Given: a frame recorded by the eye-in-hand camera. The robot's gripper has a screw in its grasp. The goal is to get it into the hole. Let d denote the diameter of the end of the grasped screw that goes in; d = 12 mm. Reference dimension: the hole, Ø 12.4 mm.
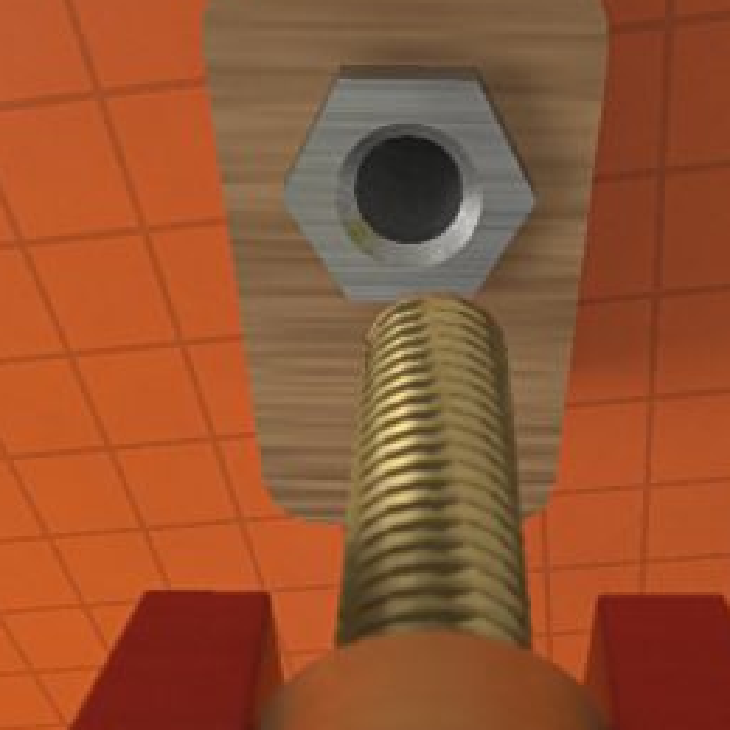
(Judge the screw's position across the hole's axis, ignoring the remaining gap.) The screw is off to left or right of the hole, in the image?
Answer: Right
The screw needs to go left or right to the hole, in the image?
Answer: Left
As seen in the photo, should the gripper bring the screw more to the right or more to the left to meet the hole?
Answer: It should bring it more to the left.
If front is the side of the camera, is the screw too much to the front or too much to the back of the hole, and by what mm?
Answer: Too much to the front, 4.6 mm.
